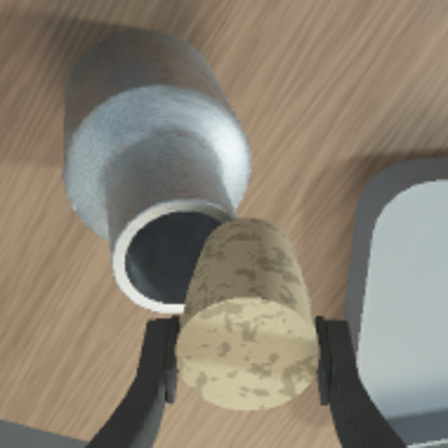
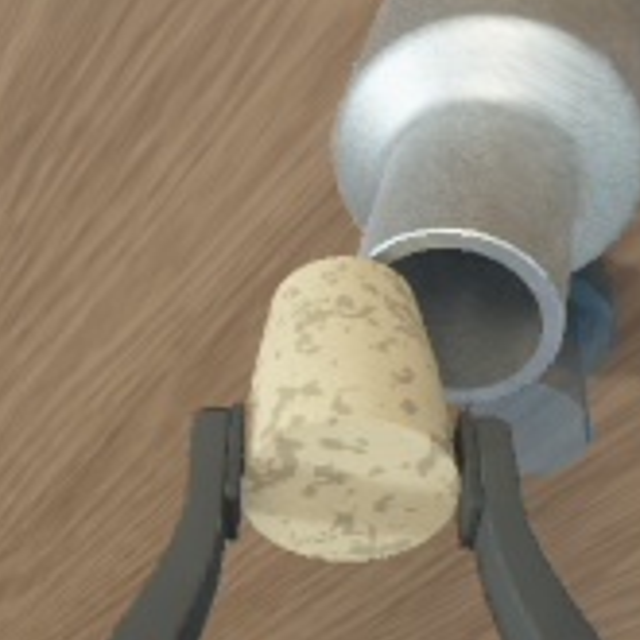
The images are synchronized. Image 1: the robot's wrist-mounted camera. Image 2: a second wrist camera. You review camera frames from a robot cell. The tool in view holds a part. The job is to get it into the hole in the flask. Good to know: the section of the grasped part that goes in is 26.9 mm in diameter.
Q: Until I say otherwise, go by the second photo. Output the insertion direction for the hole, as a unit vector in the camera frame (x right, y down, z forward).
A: [0.24, -0.66, 0.71]

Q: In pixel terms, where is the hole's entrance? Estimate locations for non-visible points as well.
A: (450, 322)

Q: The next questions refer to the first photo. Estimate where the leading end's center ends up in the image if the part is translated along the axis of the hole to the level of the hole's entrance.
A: (245, 251)

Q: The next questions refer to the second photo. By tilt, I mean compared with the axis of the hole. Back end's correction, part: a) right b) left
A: b

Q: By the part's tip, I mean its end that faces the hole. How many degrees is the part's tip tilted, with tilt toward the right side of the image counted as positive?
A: -12.9°

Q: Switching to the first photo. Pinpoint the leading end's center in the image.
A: (247, 257)

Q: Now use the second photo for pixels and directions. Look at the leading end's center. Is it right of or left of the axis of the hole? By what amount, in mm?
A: Left, 16.0 mm

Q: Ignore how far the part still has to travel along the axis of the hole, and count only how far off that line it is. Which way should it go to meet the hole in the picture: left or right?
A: Right

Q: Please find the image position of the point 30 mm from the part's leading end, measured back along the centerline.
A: (348, 461)

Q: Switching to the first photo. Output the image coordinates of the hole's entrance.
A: (180, 259)

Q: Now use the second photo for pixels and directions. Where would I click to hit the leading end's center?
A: (343, 314)

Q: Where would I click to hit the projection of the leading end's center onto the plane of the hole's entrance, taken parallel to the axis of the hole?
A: (347, 304)

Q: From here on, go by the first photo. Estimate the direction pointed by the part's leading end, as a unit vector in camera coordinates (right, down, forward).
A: [0.02, -0.43, 0.90]

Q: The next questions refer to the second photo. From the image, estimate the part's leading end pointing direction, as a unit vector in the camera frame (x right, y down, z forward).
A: [0.02, -0.70, 0.71]

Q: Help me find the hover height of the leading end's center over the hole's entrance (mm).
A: 2.6 mm

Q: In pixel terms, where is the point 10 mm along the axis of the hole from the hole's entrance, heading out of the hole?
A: (441, 364)

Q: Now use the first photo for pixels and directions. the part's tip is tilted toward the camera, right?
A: no

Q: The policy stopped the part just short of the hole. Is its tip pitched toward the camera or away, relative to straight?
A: Its tip is pitched away from the camera.
